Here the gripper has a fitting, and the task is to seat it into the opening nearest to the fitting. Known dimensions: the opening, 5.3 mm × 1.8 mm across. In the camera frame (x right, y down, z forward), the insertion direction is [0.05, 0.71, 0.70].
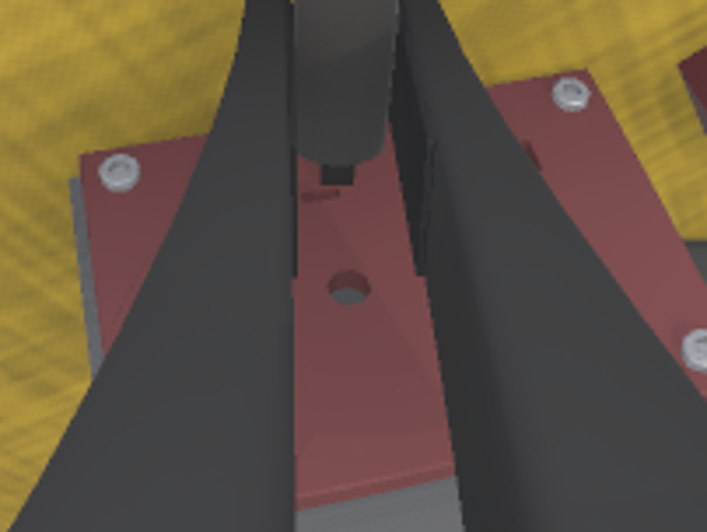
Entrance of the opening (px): [320, 195]
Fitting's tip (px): [336, 182]
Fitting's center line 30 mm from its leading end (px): [345, 16]
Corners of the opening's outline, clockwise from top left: [299, 193], [337, 186], [341, 196], [302, 203]
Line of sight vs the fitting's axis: 39°
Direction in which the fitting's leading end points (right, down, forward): [0.05, 0.71, 0.70]
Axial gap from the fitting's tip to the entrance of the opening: 0 mm
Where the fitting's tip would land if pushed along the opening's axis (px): [336, 183]
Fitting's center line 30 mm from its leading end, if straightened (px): [345, 16]
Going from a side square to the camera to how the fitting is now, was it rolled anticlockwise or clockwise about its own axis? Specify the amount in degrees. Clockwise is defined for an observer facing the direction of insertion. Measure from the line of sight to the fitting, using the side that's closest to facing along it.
Hard to tell from this view: probably between 18° clockwise and 12° anticlockwise. I'd look again from closer, or from another side.
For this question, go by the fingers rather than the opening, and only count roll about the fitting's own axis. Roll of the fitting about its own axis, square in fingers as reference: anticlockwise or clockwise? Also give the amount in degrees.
Unclear from this view: probably between 12° clockwise and 19° anticlockwise. A closer look or another angle would help.
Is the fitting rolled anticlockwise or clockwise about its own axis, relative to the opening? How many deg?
Can't tell exactly from this view: probably between 25° clockwise and 5° anticlockwise. I'd look again from closer, or from another side.
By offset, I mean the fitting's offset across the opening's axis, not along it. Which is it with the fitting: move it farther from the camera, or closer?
Move it closer to the camera, 2 mm.
